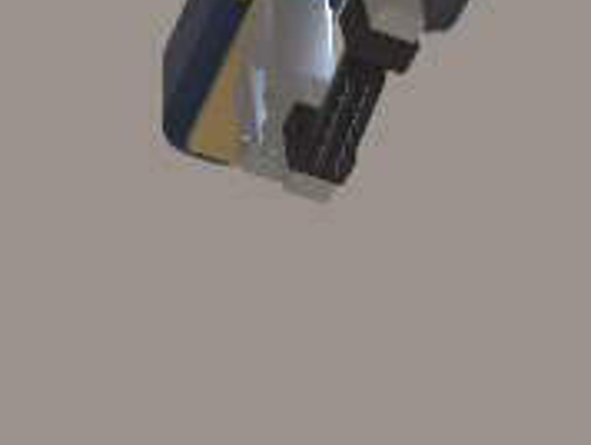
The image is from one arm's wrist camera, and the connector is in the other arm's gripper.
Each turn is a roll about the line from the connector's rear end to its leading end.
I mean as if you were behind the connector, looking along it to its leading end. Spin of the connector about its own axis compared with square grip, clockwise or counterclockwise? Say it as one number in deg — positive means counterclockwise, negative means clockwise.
-5

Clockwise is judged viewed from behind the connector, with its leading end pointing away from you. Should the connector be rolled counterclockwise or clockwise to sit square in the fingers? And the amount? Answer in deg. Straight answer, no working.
Counterclockwise, 5 deg

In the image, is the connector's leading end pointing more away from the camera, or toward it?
Toward
